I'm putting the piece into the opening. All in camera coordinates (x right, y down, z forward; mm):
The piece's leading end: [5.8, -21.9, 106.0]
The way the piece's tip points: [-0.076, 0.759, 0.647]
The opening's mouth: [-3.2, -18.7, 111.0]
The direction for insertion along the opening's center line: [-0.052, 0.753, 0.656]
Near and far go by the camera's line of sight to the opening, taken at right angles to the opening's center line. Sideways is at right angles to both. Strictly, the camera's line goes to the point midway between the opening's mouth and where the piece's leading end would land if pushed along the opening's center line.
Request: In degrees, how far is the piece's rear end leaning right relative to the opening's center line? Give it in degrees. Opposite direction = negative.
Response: +1

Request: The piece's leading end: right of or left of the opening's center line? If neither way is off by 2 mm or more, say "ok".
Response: Right

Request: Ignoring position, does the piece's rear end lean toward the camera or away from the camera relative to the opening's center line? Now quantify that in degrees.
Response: 1 degree away

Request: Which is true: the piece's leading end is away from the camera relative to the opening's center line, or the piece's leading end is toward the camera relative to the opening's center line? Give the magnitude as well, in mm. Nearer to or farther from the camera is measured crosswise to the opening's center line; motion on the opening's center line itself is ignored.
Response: 1.2 mm toward
